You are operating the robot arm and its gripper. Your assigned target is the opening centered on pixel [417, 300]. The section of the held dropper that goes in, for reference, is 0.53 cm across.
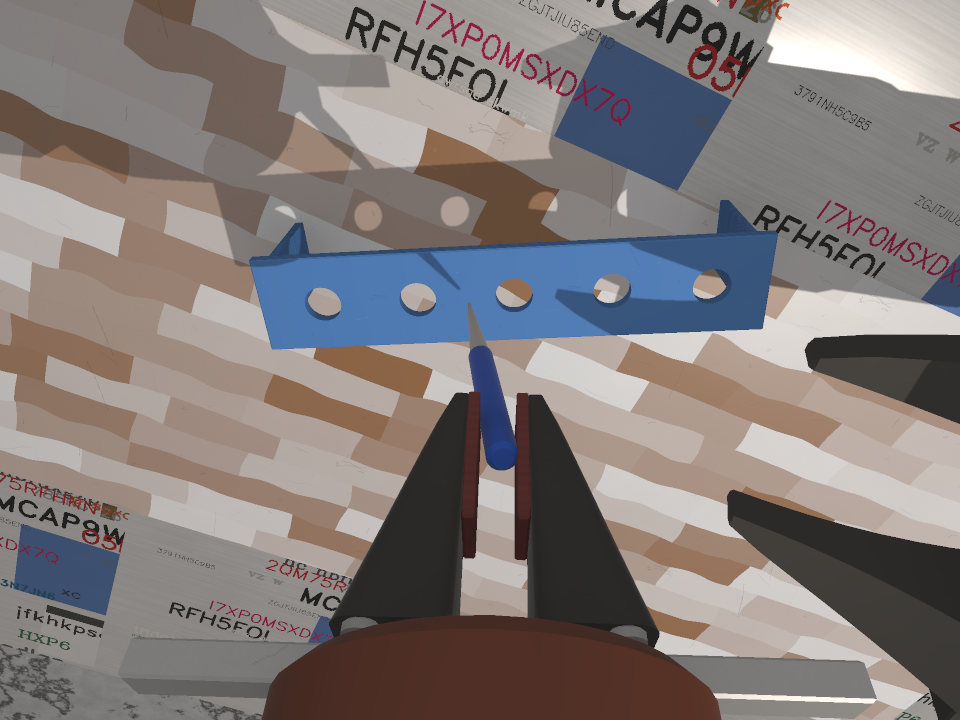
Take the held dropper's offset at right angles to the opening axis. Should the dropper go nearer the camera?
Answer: No

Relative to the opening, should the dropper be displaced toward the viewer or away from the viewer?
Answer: Away from the viewer

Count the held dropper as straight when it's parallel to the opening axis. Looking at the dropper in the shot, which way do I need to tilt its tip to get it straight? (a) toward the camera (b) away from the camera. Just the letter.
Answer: a

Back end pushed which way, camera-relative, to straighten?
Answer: Away from the camera.

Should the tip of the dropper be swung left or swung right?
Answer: It should be swung right.

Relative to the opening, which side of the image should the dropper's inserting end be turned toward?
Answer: Right

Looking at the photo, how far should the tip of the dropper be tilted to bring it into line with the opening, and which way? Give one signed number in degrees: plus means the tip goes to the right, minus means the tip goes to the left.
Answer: 5°

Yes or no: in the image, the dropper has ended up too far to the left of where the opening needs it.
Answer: No
